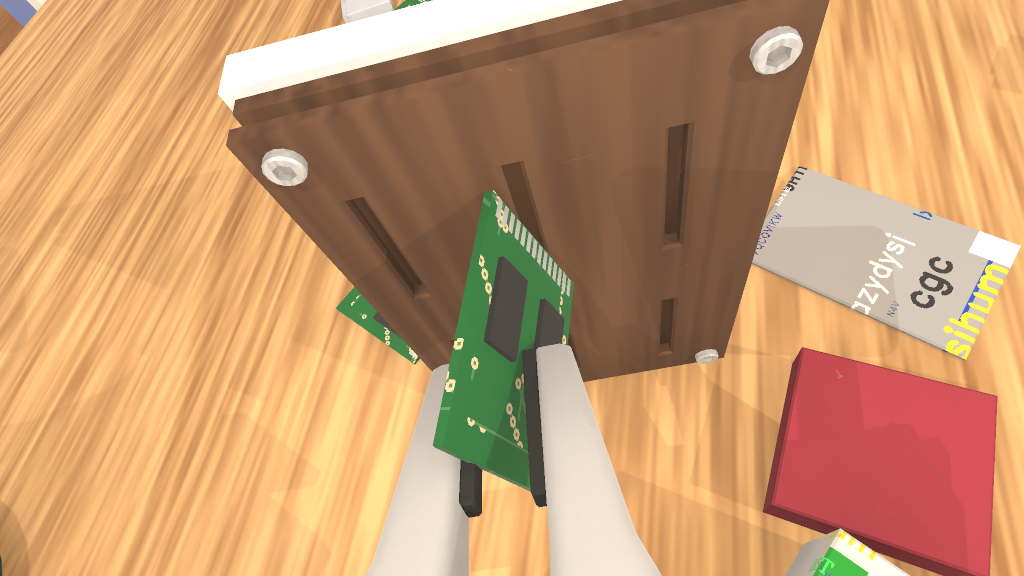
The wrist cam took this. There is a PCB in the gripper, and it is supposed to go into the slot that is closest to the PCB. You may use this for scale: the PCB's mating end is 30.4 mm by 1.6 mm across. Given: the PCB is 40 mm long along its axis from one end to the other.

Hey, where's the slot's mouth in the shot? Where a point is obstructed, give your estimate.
[529, 226]
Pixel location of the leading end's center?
[534, 241]
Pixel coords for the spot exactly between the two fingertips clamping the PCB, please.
[502, 361]
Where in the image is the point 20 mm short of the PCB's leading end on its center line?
[519, 345]
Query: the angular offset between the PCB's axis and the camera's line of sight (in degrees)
57
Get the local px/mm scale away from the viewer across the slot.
3.4
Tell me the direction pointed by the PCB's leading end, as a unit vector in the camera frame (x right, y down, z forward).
[0.14, -0.87, 0.48]
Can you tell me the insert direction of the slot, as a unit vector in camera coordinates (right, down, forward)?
[-0.10, -0.86, 0.51]
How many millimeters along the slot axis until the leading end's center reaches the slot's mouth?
1.6 mm
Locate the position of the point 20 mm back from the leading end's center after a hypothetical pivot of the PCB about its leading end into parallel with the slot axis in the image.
[549, 343]
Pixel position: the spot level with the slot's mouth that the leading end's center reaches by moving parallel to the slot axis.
[532, 234]
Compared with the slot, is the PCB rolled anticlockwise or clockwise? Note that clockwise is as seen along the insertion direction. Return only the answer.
anticlockwise
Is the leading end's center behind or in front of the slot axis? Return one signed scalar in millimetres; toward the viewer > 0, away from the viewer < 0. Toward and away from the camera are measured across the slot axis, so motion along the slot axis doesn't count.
-2.4
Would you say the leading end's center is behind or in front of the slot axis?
behind
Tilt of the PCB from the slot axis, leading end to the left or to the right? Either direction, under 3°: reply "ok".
right
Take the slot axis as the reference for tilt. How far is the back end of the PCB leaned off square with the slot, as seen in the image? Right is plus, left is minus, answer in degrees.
-14°
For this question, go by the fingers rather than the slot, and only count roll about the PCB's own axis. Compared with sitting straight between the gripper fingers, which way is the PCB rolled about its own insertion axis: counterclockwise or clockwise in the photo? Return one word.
counterclockwise
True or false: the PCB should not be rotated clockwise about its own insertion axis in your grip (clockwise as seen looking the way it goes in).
False
